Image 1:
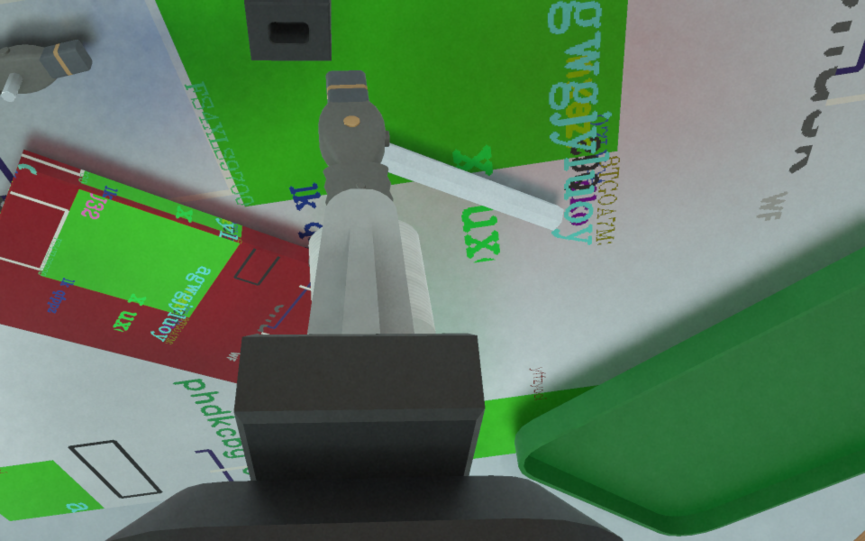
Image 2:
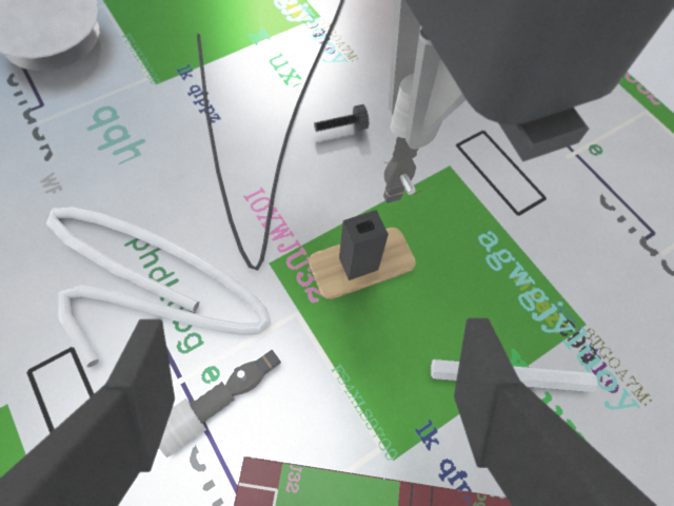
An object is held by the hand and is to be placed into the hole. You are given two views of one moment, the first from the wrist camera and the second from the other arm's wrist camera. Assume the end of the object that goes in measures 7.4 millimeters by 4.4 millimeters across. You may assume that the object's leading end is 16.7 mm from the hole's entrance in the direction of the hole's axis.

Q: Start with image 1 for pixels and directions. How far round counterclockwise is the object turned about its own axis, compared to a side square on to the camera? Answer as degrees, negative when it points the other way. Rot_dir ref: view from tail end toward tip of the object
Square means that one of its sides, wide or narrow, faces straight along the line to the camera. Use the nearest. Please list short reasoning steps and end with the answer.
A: Across its tip, its midline runs from (325, 80) to (365, 79)
Square to the camera, that would run from (326, 82) to (365, 78)
So it's rolled about 5° clockwise
Answer: -5
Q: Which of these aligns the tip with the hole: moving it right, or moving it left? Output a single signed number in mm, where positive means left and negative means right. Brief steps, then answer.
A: Tip at (345, 80), hole at (289, 33)
Gap along the axis ≈ 16.7 mm
Pushed straight in, it lands at (344, 29)
Its miss has a component of 55.1 px right
Scale that way ≈ 5.03 px/mm
Offset = 55.1 / 5.03 = 11.0 mm
Answer: 11.0
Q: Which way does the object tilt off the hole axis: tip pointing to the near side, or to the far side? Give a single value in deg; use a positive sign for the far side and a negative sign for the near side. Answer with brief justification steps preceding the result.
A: If it were straight, the object would be seen about 37° from end-on
It's seen about 34° from end-on
Its tail end leans 37 - 34 = 3° to the near side, so its tip points to the far side
Answer: 3
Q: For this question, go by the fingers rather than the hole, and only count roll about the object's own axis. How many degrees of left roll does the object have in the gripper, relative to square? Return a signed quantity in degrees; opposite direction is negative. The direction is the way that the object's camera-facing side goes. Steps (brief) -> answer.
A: Across its tip, its midline runs from (325, 80) to (365, 79)
Square in the fingers, that would run from (325, 80) to (365, 79)
So it's rolled about 0°
Answer: 0
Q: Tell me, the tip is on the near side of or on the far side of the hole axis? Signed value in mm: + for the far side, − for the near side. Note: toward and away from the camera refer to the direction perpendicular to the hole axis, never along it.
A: -1.7
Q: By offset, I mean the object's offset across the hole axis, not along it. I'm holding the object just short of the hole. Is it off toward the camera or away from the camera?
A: It's off toward the camera.
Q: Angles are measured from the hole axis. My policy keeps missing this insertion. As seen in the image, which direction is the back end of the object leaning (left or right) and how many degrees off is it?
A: Right, 3 degrees
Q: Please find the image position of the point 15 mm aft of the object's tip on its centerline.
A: (351, 129)
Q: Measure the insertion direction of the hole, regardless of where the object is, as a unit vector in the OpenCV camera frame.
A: [-0.08, -0.76, 0.64]
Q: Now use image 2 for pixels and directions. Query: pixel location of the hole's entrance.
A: (365, 226)
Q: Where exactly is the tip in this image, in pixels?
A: (392, 197)
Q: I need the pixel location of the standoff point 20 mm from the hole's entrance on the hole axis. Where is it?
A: (370, 203)
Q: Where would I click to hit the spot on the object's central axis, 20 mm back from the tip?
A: (401, 167)
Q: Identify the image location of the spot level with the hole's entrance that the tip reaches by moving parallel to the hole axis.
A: (387, 217)
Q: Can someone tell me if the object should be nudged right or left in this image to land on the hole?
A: It should be nudged left.
